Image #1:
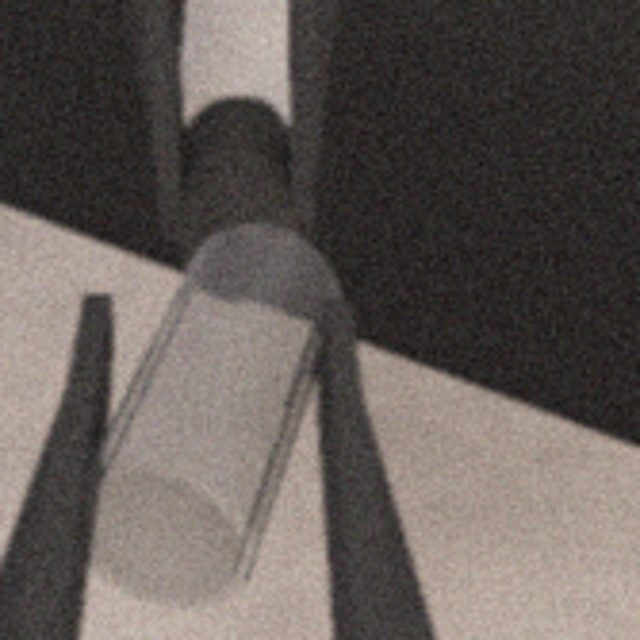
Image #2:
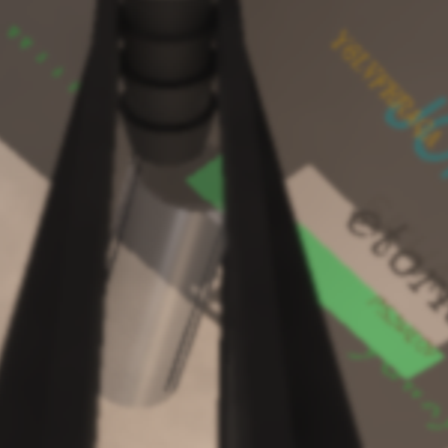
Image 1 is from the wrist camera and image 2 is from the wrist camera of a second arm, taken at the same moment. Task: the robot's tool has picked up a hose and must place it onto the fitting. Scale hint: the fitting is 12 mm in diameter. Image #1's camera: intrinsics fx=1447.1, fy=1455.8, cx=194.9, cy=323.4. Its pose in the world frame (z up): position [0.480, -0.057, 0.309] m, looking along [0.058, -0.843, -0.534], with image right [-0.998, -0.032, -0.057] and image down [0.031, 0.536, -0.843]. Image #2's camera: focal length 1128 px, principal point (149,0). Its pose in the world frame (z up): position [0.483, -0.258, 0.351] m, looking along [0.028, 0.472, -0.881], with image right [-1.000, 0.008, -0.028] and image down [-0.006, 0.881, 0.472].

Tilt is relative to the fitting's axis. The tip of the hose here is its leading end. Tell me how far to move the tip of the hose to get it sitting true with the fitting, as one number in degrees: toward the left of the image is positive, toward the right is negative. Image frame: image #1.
13°

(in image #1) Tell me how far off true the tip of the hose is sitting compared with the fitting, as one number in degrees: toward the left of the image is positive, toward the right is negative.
-13°

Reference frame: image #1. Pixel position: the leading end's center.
(263,289)

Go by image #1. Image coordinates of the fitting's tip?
(236,263)

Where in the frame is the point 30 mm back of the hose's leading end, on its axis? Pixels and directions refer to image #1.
(179,496)

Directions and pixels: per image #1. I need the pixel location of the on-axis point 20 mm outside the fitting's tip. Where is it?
(234,389)

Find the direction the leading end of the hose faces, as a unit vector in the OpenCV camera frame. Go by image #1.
[0.26, -0.55, 0.79]

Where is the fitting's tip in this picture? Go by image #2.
(168,141)

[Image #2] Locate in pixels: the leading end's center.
(188,170)

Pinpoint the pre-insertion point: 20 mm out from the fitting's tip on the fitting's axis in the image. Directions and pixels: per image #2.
(168,264)

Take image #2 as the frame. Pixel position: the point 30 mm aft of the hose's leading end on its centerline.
(136,339)

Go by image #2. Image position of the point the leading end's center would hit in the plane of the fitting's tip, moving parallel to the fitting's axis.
(189,141)

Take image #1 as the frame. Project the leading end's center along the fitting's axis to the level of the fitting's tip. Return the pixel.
(262,263)

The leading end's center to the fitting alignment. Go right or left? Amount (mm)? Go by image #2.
left, 2.6 mm

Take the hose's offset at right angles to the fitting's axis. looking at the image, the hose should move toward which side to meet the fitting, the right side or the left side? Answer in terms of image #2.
the left side

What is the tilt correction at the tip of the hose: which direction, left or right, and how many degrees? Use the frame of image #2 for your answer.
Left, 13°
